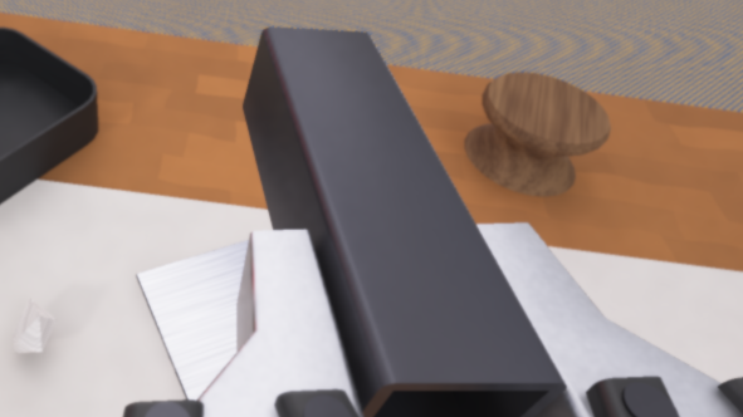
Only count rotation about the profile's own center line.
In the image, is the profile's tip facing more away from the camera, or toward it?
away
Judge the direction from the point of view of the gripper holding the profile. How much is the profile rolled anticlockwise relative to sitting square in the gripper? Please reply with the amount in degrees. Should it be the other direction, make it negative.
-5
